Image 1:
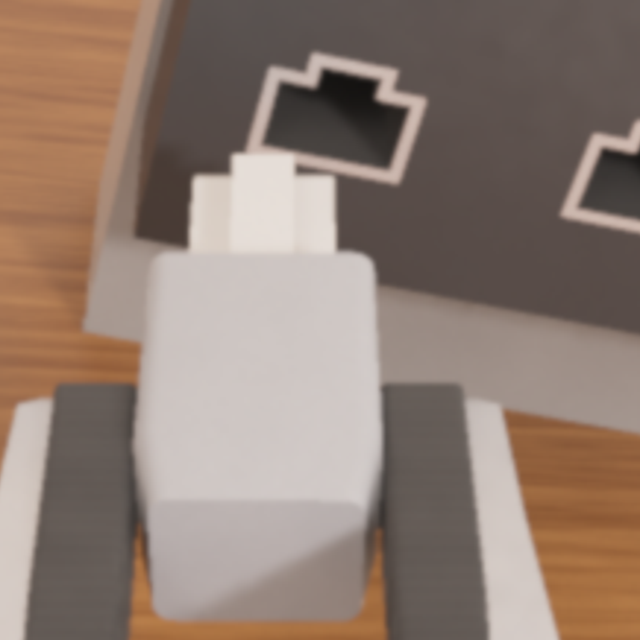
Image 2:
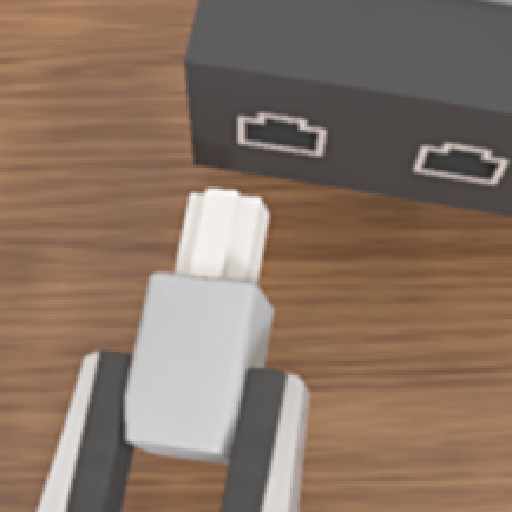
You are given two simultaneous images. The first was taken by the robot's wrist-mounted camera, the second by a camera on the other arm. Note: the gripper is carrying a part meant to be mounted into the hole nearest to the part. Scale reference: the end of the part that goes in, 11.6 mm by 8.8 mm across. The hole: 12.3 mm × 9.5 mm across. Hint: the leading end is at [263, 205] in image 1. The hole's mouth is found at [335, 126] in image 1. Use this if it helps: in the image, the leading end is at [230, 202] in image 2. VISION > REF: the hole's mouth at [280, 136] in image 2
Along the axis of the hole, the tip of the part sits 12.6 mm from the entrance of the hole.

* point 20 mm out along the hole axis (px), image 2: [261, 247]
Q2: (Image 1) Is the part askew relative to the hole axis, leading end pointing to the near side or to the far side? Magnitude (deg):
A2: near side, 2.2 degrees
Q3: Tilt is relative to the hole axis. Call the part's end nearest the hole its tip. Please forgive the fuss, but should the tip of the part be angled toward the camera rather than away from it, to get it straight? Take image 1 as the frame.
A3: No
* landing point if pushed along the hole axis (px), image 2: [243, 135]
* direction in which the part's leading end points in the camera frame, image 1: [0.01, -0.64, 0.76]
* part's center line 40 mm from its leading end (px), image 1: [257, 549]
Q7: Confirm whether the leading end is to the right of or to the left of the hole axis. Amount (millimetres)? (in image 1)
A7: left, 6 mm
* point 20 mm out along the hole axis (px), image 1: [342, 256]
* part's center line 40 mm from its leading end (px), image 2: [183, 445]
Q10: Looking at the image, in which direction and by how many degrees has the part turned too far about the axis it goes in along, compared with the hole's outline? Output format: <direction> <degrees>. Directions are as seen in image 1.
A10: counterclockwise 13.5
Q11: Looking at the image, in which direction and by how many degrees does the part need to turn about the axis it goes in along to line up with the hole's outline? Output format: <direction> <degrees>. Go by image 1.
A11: clockwise 13.5
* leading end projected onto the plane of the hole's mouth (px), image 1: [264, 126]
